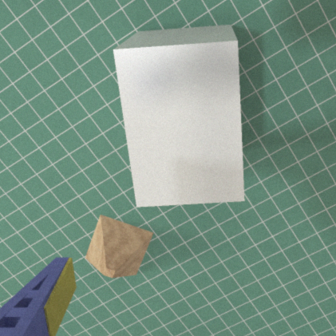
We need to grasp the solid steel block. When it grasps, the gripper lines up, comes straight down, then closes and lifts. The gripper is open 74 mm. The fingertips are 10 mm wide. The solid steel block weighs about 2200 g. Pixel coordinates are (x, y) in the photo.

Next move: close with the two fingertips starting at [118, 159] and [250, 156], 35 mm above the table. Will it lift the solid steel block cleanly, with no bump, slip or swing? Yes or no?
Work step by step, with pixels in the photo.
Way in: clear.
The fingers overlap it by 33 mm from their tips.
Width at the pads: 53 mm
Once gripped, the pads press on it head-on.
Weight: about 2200 g
Center of mass: [187, 109], 28 mm horizontally from the middle of where it's gripped
That's more twist than the pads can resist.
Answer: No
